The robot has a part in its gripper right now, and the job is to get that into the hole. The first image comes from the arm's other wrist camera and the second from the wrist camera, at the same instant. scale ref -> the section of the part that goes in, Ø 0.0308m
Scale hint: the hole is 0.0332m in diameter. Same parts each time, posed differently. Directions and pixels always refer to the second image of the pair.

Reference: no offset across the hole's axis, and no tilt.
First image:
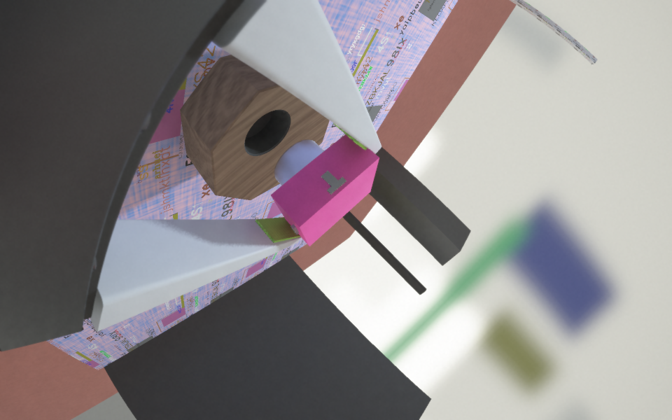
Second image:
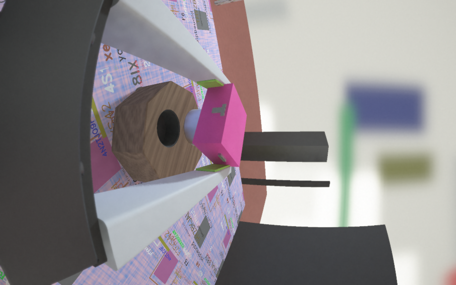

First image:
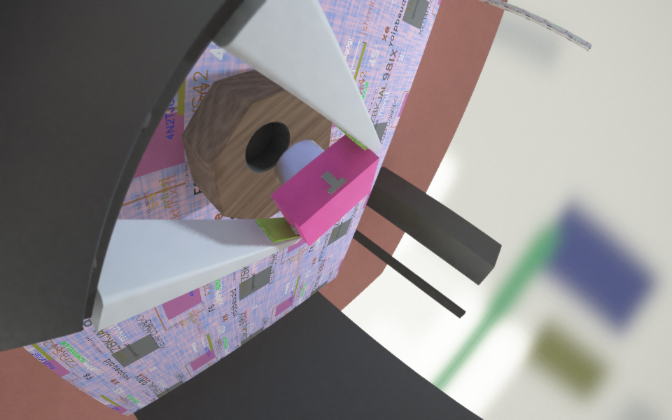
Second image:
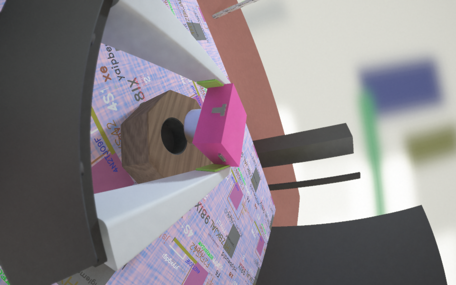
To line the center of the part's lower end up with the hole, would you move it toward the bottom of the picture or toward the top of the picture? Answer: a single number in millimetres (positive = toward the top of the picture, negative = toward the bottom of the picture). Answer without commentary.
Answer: -3.0
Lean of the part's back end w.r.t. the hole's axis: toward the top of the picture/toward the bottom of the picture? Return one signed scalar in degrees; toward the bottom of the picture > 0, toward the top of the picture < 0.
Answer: 11
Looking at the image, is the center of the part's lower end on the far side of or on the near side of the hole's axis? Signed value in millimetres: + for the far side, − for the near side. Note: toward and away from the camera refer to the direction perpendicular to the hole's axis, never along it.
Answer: 0.7
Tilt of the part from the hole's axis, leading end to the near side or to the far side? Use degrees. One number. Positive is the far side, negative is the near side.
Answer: -5

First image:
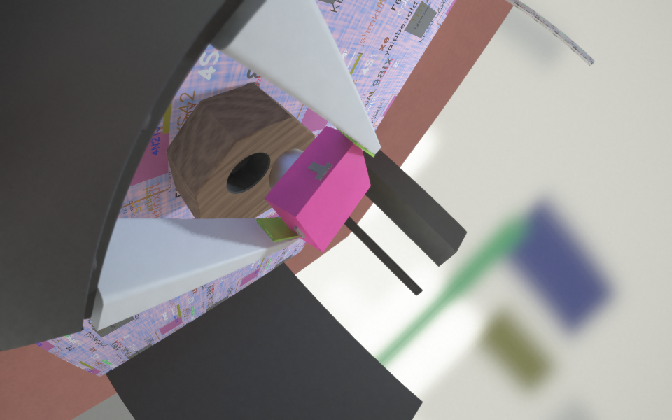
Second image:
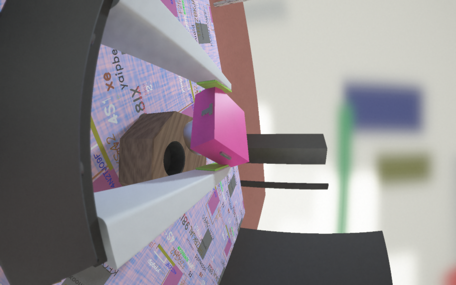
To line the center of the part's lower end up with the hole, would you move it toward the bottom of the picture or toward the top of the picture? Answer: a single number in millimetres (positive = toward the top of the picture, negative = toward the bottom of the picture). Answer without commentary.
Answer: -19.6
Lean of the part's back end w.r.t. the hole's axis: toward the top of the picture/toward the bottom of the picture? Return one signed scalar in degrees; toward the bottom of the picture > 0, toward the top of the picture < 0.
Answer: -18
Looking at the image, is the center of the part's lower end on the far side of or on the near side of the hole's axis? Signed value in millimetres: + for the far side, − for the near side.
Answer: -2.4
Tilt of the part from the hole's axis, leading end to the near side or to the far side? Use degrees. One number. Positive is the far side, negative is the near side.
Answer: 11

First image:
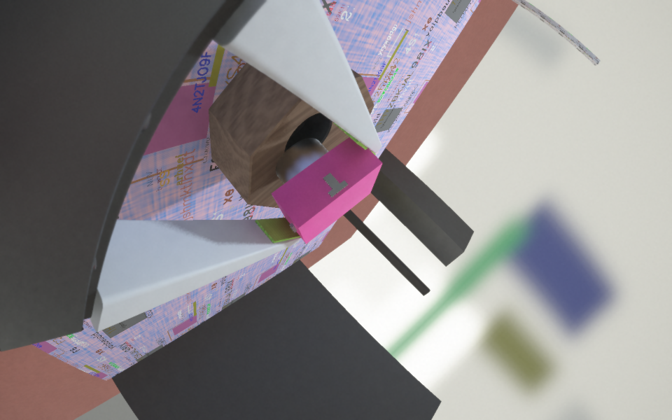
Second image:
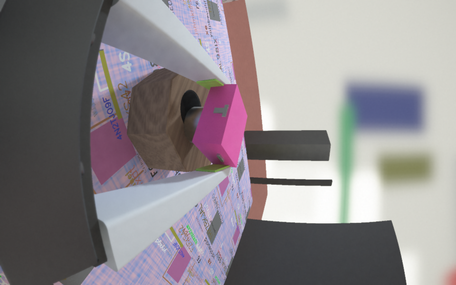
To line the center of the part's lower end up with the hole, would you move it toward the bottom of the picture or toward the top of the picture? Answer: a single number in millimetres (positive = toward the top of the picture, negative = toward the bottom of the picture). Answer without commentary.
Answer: 12.9
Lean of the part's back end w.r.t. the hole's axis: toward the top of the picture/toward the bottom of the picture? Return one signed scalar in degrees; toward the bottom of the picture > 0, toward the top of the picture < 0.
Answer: 5
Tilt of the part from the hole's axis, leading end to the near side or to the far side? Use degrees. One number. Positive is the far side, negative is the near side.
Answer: -1

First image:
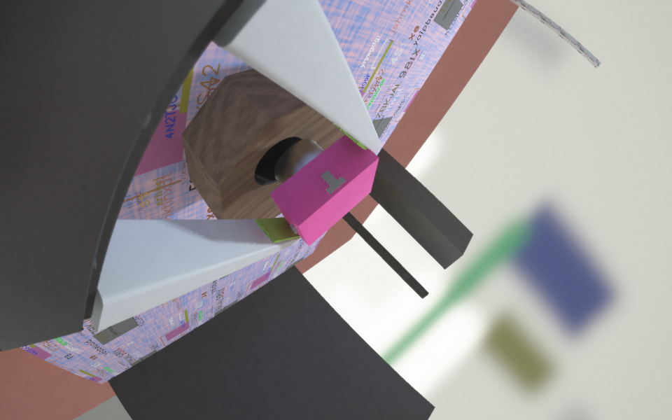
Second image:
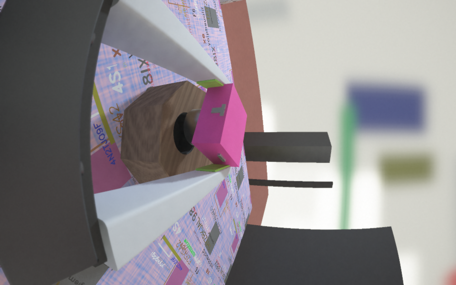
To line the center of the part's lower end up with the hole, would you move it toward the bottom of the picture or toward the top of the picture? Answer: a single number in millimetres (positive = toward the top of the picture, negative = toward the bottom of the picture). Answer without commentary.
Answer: -4.8
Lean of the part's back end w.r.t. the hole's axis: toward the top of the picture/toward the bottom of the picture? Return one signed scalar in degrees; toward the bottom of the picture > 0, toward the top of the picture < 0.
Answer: 0
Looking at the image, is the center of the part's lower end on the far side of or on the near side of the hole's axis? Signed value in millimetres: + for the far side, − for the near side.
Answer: 7.3
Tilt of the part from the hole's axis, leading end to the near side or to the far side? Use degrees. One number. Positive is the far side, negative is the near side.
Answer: 0
